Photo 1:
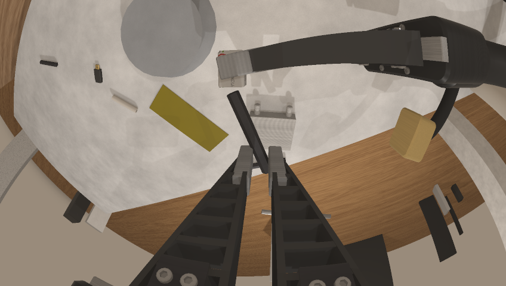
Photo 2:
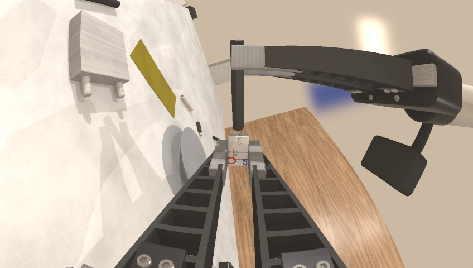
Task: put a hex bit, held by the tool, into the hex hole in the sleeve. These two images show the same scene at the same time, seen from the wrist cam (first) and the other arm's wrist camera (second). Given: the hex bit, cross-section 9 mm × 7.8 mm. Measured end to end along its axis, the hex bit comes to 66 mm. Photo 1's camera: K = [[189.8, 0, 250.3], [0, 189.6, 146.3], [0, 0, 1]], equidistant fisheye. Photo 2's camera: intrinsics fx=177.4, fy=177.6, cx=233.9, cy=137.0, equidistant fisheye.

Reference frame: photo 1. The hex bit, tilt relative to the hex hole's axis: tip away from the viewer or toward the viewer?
Away

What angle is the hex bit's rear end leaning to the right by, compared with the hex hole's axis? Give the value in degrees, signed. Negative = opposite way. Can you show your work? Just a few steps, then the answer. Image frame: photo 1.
Tip at (232, 92)
50 mm back along its center line: (260, 154)
If it were straight, that would be at (234, 158)
The difference has a component of 25.4 px to the right
At about 1.32 px/mm, that's 25.4 / 1.32 = 19.2 mm
Its rear end leans asin(19.2 / 50) = 23° that way, so its tip points to the left
Final answer: 23

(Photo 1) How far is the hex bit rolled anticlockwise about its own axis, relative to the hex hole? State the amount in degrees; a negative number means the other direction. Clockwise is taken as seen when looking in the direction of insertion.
-13

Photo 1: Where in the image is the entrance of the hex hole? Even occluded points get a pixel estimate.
(233, 86)

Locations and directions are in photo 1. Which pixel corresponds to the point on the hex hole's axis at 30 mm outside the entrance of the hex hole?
(234, 128)

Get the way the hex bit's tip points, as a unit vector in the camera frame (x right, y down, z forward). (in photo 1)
[-0.39, -0.85, -0.37]

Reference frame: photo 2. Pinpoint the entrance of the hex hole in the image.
(238, 134)

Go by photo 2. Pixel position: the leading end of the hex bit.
(238, 128)

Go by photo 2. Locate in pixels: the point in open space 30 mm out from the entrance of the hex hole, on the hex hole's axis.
(239, 95)

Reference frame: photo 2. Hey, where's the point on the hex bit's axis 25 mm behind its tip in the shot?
(237, 98)

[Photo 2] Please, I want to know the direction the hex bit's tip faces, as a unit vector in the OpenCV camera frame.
[0.02, 0.83, 0.56]

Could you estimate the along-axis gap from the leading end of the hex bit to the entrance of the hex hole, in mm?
4.5 mm

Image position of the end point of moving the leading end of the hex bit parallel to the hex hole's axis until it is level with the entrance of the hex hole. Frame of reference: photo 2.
(238, 134)

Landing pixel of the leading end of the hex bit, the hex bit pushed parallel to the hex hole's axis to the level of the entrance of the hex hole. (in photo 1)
(232, 86)

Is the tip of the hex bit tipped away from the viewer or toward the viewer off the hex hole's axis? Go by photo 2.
Away

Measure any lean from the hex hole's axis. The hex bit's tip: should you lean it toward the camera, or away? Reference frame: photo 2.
toward

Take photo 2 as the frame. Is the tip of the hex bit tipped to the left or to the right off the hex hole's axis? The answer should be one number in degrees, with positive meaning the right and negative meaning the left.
1
